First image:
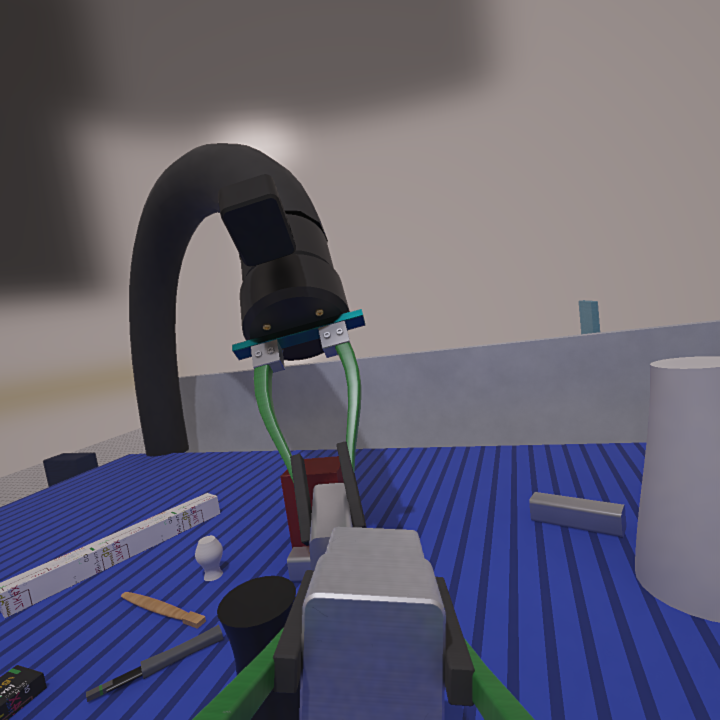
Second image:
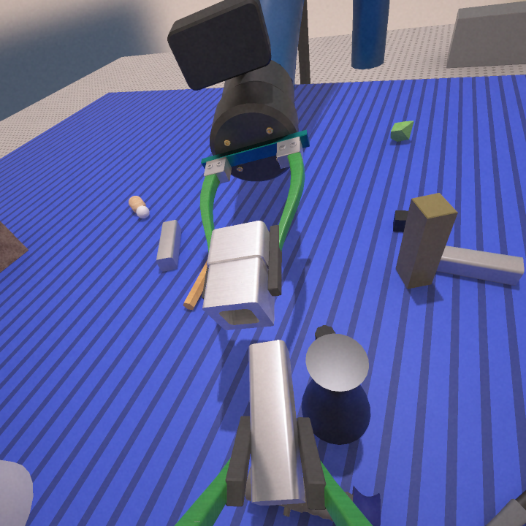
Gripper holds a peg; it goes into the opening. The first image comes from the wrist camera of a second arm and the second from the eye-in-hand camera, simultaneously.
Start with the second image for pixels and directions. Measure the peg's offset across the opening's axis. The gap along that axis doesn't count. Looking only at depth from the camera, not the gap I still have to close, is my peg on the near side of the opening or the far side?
It's on the near side.
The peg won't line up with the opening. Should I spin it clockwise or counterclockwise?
Spin it 5° counterclockwise.
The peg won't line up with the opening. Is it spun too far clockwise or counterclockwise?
It's spun 5° too far clockwise.
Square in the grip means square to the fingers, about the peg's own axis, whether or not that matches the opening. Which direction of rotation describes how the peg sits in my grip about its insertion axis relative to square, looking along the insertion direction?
Counterclockwise
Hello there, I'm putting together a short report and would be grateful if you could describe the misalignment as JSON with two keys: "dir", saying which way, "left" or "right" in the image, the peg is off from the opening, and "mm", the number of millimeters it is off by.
{"dir": "right", "mm": 16.6}
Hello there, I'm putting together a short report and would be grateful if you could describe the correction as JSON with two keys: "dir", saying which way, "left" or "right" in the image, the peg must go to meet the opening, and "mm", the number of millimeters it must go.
{"dir": "left", "mm": 16.6}
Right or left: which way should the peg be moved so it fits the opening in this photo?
left
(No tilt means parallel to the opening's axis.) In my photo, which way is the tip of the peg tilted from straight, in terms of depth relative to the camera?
Away from the camera
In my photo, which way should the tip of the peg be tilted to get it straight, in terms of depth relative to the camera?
Toward the camera
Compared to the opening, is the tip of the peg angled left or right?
Left.
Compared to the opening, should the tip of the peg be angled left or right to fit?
Right.
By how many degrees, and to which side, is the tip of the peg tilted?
5° to the left
